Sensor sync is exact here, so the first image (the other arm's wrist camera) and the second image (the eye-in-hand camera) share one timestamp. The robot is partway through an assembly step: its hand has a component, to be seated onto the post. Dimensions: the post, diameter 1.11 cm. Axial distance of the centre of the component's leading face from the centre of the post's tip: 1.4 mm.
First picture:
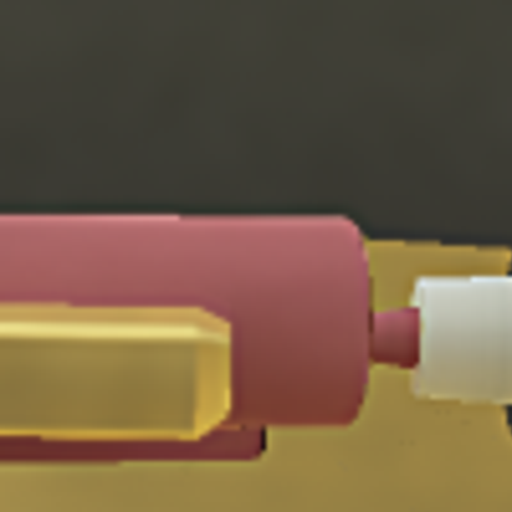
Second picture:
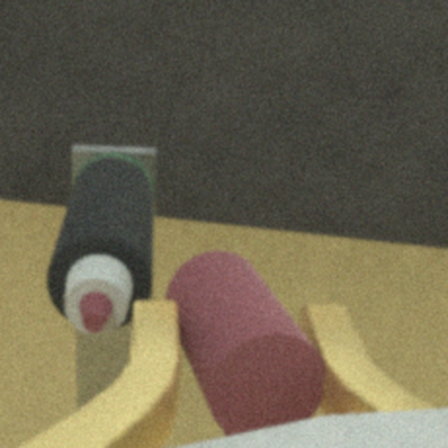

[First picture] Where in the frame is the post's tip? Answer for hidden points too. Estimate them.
[348, 336]
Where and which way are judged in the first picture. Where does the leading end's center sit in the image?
[347, 322]
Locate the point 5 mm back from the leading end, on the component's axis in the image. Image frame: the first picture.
[279, 322]
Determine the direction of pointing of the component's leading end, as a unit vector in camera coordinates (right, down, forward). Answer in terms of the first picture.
[0.95, -0.01, 0.30]
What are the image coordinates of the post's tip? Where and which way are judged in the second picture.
[93, 323]
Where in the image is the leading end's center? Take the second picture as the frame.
[213, 296]
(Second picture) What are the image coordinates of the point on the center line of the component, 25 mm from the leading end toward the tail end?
[259, 375]
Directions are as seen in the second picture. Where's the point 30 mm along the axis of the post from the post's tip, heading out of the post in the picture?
[76, 432]
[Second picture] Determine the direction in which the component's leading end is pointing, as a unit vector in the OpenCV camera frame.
[-0.23, -0.41, 0.88]
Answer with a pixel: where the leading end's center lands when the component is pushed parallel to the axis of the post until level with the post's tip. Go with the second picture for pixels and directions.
[213, 292]
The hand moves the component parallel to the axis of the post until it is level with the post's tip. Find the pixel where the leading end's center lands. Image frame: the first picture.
[366, 323]
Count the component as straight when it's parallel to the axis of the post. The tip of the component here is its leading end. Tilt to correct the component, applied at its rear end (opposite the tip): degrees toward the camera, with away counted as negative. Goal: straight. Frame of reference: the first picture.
-10°
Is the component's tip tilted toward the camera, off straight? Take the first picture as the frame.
No.
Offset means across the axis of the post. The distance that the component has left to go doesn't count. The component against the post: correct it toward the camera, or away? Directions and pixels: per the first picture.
away
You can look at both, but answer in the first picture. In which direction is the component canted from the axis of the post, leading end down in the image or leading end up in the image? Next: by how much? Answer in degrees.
up, 1 deg
